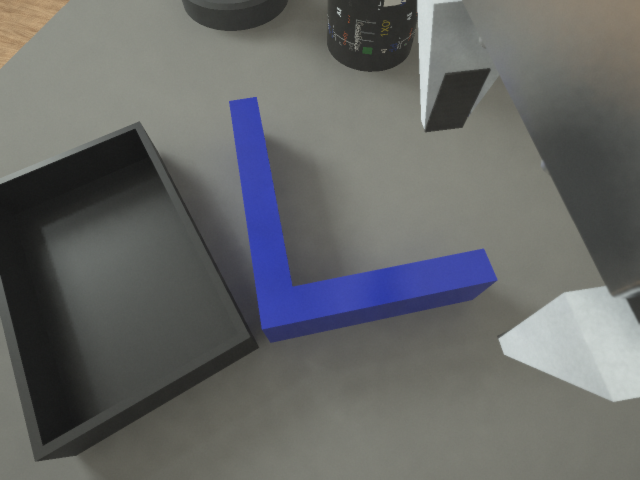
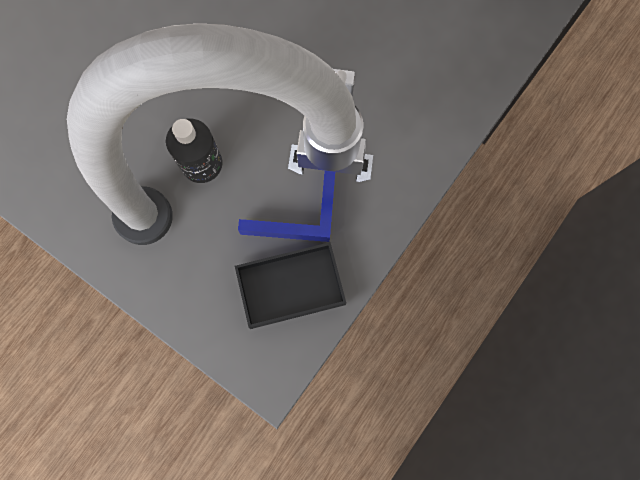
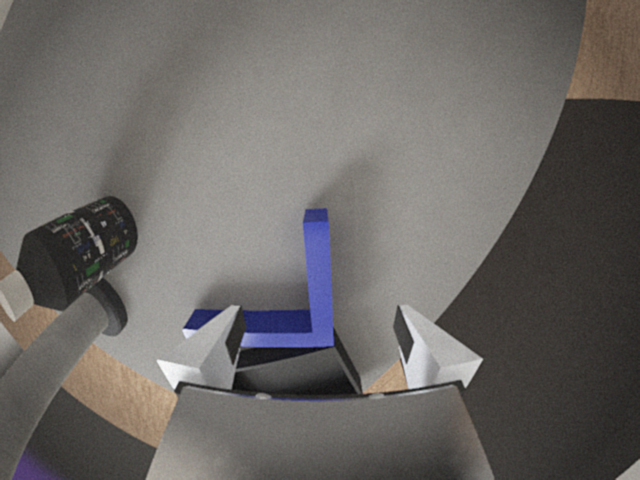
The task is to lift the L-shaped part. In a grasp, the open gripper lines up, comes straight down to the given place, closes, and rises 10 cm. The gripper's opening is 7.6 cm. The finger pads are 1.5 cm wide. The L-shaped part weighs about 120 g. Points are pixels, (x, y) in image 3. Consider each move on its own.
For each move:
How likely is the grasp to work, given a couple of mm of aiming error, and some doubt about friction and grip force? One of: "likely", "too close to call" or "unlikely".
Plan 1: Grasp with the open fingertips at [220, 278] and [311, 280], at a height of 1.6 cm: unlikely
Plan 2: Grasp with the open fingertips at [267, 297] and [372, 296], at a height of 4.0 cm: unlikely
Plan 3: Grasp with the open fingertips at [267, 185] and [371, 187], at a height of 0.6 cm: unlikely
